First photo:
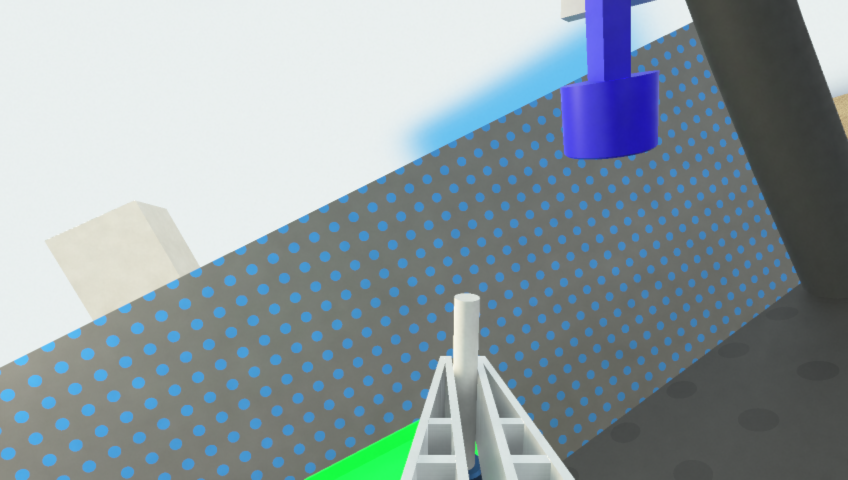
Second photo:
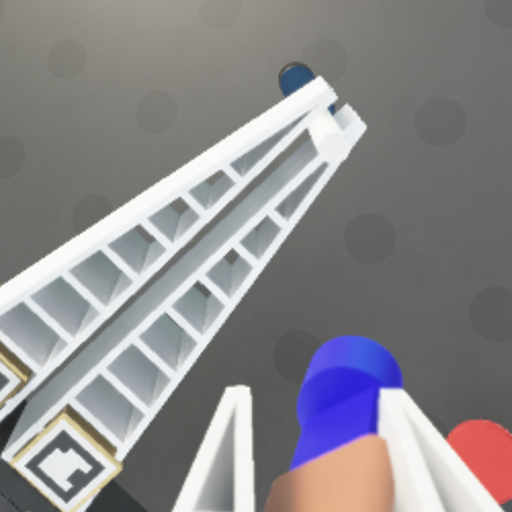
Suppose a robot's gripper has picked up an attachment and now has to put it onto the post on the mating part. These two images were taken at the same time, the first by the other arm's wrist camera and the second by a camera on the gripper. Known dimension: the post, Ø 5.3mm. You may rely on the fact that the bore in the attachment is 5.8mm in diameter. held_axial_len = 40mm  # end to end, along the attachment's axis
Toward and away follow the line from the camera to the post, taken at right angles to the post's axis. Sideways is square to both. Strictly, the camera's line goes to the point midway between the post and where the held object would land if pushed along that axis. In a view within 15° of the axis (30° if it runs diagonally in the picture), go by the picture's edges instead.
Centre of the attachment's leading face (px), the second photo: (355, 378)
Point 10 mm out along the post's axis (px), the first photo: (468, 251)
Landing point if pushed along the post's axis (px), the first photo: (593, 334)
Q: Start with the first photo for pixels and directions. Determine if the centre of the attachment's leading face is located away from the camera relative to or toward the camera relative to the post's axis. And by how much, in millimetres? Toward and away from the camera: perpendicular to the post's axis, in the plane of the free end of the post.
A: Toward, 13.3 mm
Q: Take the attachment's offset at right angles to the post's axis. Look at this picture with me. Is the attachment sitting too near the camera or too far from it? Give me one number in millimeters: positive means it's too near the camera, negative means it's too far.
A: +13.3 mm
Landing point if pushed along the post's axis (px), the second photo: (331, 297)
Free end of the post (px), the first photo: (467, 297)
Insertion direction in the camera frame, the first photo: [0.00, 0.98, 0.19]
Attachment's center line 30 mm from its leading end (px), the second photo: (326, 505)
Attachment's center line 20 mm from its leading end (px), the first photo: (605, 2)
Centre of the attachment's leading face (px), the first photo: (609, 150)
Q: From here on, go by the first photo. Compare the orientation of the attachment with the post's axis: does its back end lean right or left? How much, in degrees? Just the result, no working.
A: Left, 8°
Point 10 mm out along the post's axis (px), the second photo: (341, 160)
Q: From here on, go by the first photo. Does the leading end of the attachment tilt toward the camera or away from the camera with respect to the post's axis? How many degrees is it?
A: Away, 11°
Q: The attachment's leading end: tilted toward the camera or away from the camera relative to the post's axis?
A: Away
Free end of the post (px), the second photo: (334, 147)
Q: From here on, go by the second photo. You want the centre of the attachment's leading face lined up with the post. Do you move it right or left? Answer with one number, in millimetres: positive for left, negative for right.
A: -9.5
